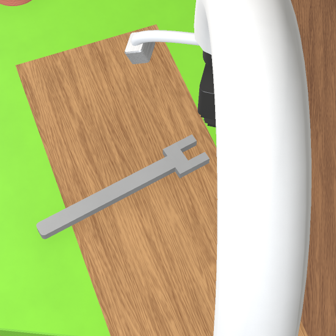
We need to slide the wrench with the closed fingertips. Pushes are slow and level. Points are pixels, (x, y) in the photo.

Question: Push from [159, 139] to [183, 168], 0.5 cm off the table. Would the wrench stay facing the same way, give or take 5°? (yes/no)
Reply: no
